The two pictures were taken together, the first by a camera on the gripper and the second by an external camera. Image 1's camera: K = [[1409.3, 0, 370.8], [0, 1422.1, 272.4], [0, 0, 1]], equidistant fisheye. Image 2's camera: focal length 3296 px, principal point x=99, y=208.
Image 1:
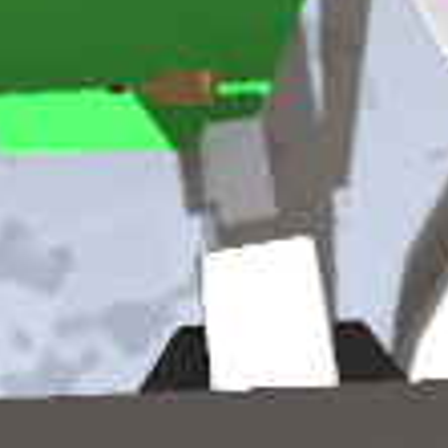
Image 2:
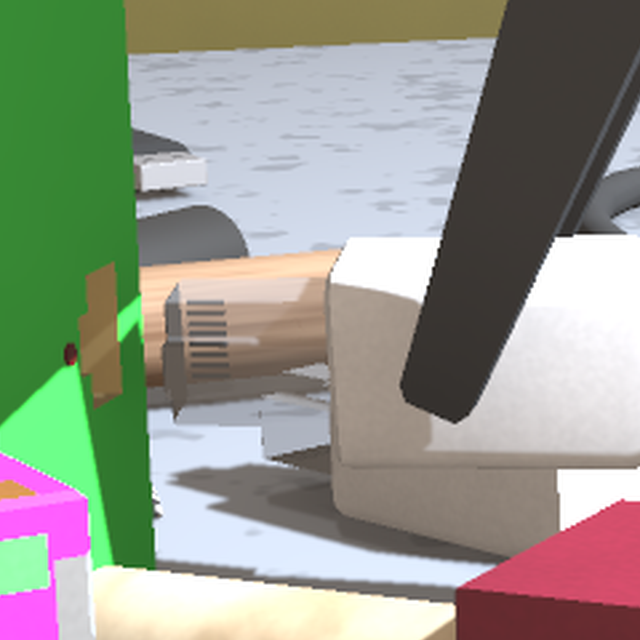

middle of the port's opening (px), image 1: x=189, y=88
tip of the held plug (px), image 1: x=234, y=132
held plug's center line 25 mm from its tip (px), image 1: x=268, y=341
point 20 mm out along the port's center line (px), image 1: x=193, y=256
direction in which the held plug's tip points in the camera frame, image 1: [-0.18, -0.97, 0.16]
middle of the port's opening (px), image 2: x=104, y=335
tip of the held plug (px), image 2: x=175, y=351
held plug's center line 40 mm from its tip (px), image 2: x=627, y=352
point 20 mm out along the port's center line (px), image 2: x=320, y=338
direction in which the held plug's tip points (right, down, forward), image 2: [-0.97, 0.01, 0.25]
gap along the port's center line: 4.6 mm
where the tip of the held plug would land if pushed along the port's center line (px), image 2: x=128, y=350
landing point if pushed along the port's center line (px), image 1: x=233, y=95

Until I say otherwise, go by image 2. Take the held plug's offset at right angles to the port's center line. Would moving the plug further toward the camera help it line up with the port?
Yes

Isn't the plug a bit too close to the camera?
No

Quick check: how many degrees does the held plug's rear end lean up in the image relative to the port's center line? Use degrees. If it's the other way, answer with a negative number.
0.9

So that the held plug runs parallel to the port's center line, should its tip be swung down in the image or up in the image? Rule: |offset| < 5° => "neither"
neither

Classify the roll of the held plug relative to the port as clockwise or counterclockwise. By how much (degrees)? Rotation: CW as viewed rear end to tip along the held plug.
counterclockwise, 8.3°

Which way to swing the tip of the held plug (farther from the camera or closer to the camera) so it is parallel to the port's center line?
farther

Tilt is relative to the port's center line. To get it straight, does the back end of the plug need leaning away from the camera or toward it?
Toward the camera

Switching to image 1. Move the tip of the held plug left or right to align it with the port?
left

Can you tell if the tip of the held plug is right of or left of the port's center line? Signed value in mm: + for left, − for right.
-5.2

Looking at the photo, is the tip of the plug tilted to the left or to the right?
To the left.

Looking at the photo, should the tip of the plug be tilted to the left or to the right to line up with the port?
To the right.
